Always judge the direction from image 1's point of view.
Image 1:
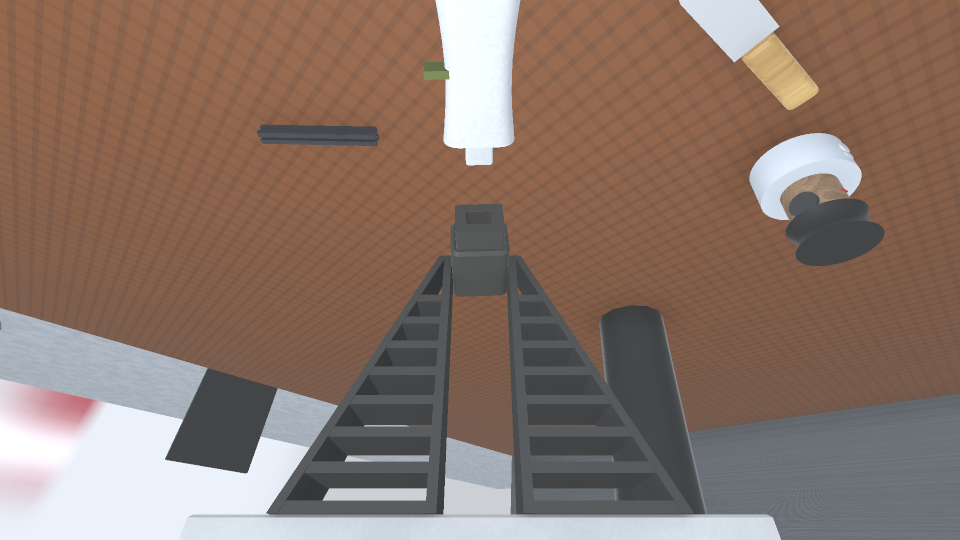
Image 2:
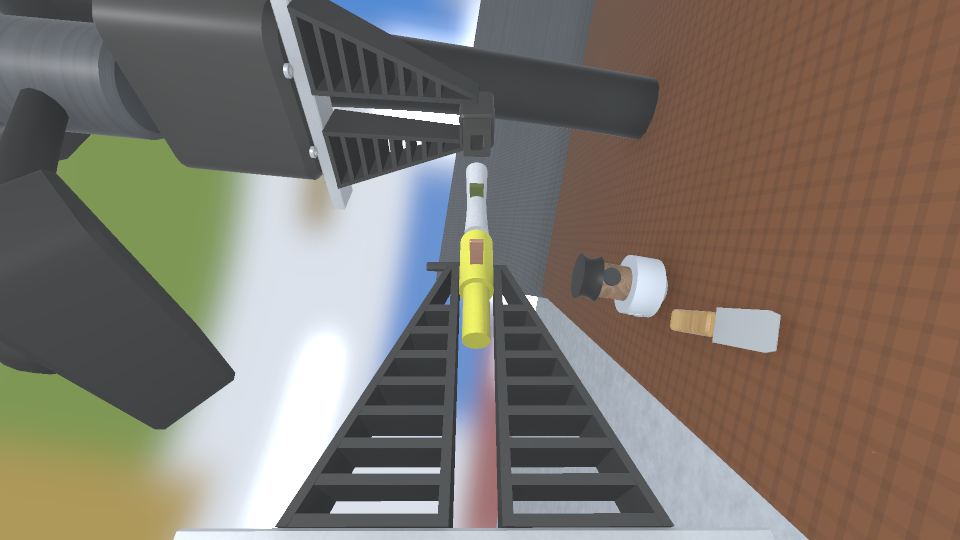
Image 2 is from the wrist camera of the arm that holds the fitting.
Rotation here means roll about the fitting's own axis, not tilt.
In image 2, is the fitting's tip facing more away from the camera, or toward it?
away
